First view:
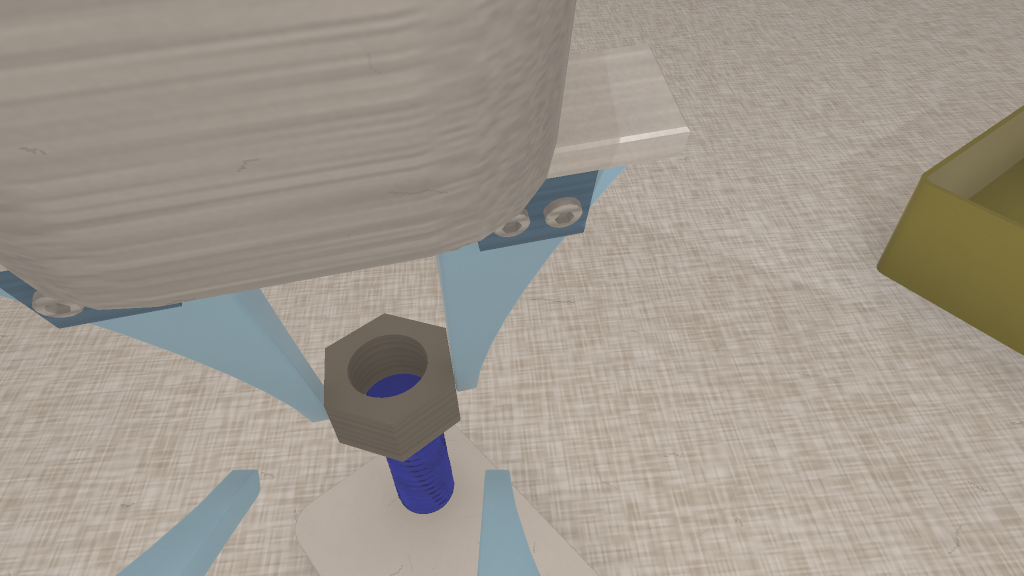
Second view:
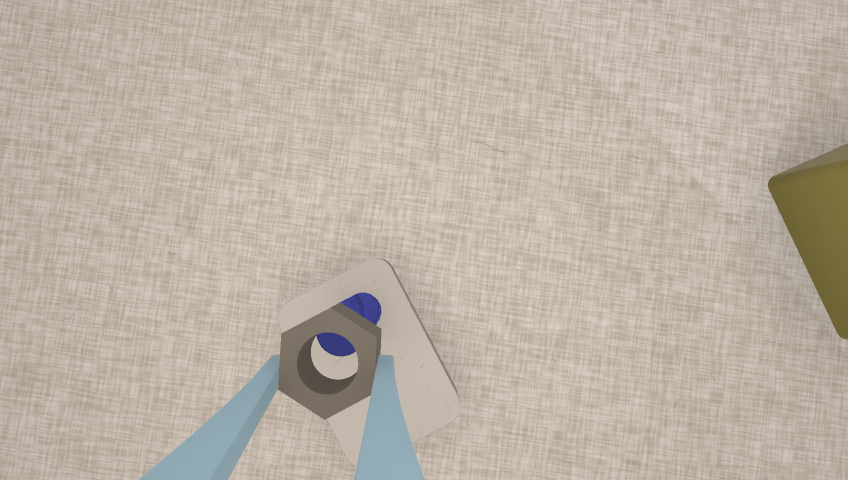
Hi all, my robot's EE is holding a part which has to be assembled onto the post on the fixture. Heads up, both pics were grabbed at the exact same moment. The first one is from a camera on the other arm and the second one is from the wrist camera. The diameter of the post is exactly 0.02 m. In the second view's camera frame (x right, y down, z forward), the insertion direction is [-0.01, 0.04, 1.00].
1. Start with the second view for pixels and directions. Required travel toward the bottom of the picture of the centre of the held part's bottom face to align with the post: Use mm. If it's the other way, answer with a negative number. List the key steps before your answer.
Leading end at (338, 351), post at (340, 331)
Gap along the axis ≈ 1.5 mm
Pushed straight on, it lands at (338, 350)
Its miss has a component of 19.6 px toward the bottom of the picture
Scale that way ≈ 2.65 px/mm
Offset = 19.6 / 2.65 = 7.4 mm
=> -7.4
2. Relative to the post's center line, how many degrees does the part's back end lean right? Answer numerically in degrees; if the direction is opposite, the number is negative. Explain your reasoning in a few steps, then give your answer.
Leading end at (338, 351)
10 mm back along its center line: (332, 358)
If it were straight, that would be at (332, 358)
The difference has a component of 0.2 px left
At about 2.85 px/mm, that's 0.2 / 2.85 = 0.1 mm
Its back end leans asin(0.1 / 10) = 1° that way, so its leading end points right
=> -1
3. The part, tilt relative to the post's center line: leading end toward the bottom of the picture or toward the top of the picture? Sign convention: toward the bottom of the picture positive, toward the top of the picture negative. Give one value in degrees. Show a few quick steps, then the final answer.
Leading end at (338, 351)
10 mm back along its center line: (332, 358)
If it were straight, that would be at (332, 358)
The difference has a component of 0.1 px toward the top of the picture
At about 2.88 px/mm, that's 0.1 / 2.88 = 0.0 mm
Its back end leans asin(0.0 / 10) = 0° that way
=> 0
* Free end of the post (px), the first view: (399, 385)
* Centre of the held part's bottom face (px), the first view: (398, 403)
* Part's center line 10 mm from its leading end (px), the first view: (392, 381)
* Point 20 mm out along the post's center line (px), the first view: (387, 339)
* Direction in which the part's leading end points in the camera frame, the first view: [0.04, 0.71, 0.70]
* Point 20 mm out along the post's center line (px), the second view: (329, 342)
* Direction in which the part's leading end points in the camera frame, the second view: [0.00, 0.05, 1.00]
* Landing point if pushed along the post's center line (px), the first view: (399, 406)
